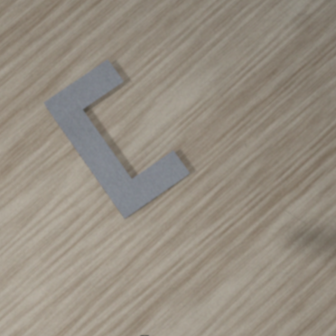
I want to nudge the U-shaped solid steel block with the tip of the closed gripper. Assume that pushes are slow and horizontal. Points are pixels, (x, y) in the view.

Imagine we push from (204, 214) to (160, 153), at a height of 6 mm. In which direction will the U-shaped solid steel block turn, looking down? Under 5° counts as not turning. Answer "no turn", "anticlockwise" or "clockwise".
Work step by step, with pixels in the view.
In the view, it goes mostly up.
The center of mass is at (109, 144).
The push's line passes right of the center of mass.
Pushing up, right of the center of mass, turns it counterclockwise.
Answer: anticlockwise
